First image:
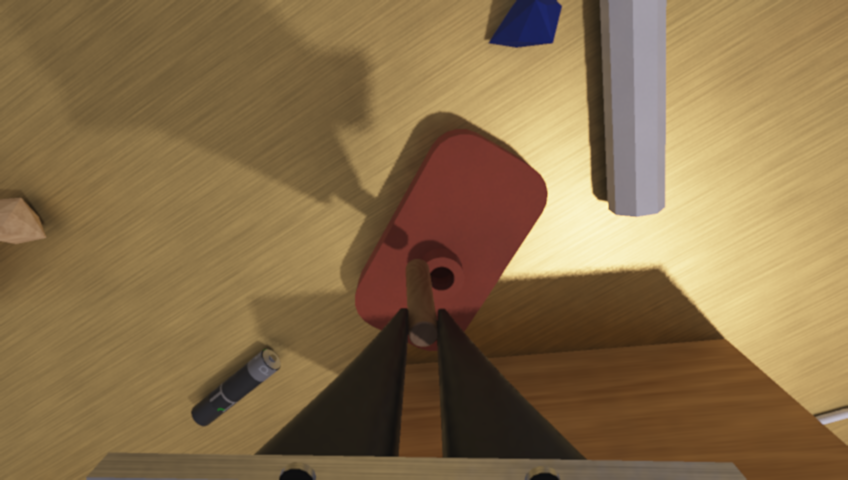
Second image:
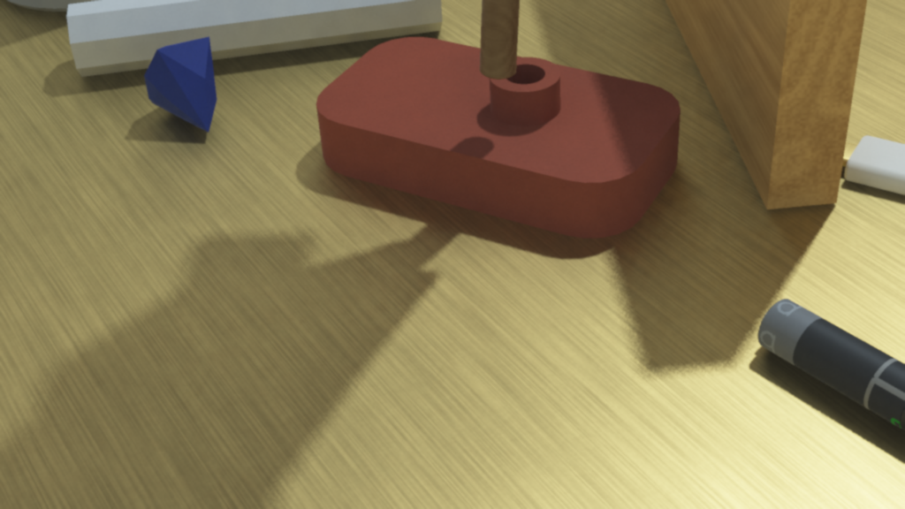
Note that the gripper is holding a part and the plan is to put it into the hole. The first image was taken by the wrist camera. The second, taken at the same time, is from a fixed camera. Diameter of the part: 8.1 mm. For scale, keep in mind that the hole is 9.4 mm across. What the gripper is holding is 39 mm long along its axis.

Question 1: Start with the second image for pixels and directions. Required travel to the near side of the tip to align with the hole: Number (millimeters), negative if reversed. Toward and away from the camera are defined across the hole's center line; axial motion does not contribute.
-8.9
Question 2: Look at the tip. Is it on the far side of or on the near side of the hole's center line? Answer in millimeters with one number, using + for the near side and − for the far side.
8.9
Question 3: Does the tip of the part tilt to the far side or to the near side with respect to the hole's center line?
Near side
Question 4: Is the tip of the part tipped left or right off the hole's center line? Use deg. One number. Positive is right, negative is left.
-4.1
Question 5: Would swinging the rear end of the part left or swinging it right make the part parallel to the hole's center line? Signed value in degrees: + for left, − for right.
4.1
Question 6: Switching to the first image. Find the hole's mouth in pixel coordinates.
(441, 278)
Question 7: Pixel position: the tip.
(417, 269)
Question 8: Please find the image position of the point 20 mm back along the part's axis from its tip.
(420, 299)
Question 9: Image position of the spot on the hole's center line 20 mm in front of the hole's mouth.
(445, 304)
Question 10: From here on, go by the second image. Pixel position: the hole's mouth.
(524, 74)
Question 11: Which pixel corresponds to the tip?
(497, 71)
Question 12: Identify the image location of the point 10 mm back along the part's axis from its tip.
(499, 30)
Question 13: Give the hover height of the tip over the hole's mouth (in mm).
5.8 mm
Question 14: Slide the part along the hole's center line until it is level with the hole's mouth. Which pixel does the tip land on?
(498, 94)
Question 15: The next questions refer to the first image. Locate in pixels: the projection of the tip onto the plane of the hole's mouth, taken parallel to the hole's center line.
(417, 262)
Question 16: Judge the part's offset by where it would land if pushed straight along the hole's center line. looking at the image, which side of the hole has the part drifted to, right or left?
left
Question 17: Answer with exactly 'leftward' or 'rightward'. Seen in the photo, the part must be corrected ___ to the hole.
rightward
